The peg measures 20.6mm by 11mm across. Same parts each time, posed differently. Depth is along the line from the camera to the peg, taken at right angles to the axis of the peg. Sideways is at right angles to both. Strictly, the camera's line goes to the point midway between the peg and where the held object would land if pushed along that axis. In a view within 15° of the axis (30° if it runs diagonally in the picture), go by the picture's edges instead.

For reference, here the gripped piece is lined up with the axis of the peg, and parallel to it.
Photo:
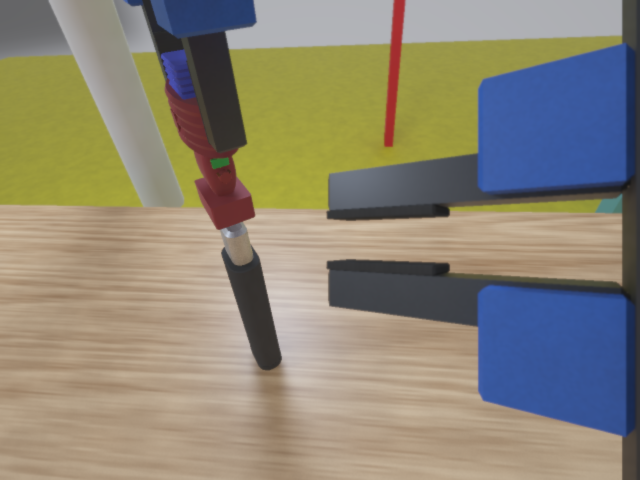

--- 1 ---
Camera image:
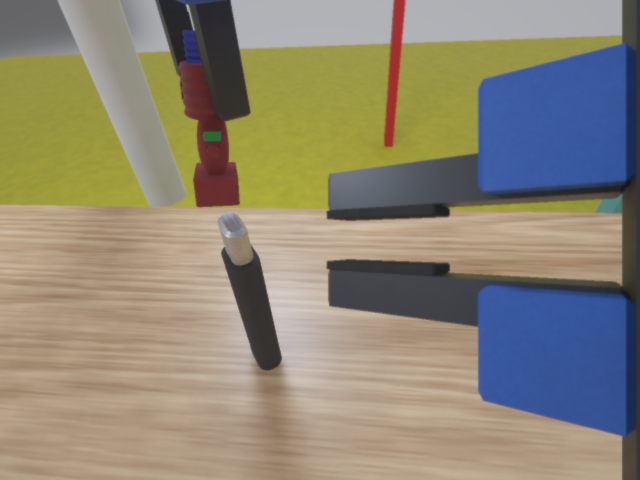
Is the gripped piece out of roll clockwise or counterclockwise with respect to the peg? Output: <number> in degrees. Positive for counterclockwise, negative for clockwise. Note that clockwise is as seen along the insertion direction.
-16

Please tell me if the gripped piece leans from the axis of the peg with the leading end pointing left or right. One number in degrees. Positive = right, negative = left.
-10

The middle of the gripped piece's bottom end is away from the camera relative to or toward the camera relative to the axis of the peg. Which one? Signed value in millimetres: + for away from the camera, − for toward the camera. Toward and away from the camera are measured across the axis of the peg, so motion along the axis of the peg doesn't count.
+3.7
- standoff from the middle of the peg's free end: 13.9 mm
